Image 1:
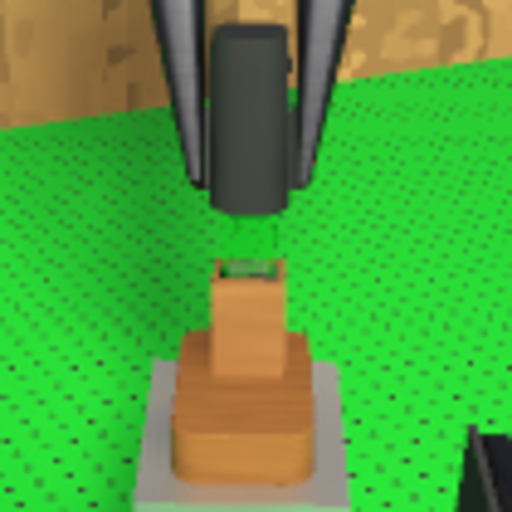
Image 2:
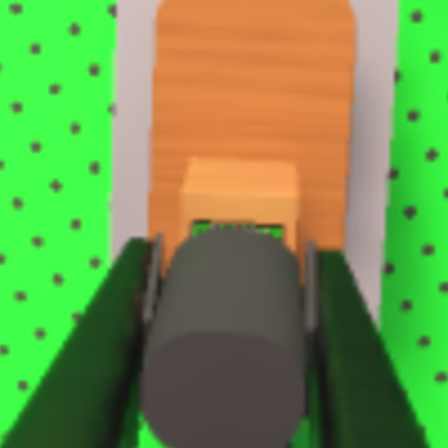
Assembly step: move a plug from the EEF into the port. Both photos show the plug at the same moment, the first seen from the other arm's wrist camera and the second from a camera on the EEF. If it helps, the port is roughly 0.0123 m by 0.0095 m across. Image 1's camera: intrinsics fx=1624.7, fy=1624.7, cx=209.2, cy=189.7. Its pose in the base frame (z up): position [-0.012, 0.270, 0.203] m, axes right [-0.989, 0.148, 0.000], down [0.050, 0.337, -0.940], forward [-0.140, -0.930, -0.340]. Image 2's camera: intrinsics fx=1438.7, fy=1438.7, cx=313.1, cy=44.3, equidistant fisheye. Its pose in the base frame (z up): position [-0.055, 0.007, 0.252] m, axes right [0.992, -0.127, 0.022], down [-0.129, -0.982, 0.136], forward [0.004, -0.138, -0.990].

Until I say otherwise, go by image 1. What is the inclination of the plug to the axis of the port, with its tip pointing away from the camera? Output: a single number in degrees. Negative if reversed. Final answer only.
0
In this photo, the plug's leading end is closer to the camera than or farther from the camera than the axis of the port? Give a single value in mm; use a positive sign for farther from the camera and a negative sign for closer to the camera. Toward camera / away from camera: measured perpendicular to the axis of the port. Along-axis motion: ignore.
0.1
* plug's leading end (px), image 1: (248, 271)
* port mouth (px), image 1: (249, 272)
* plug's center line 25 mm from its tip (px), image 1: (249, 160)
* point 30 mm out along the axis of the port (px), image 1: (250, 138)
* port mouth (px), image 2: (237, 248)
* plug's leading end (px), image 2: (237, 250)
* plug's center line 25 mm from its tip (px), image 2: (231, 309)
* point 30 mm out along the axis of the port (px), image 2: (229, 322)
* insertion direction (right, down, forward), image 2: [-0.02, -0.14, 0.99]
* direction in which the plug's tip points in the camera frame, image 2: [-0.02, -0.13, 0.99]
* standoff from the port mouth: 0.2 mm
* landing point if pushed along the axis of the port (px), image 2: (237, 249)
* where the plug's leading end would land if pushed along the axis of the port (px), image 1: (248, 272)
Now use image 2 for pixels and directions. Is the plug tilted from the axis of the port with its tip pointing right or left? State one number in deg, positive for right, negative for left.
0
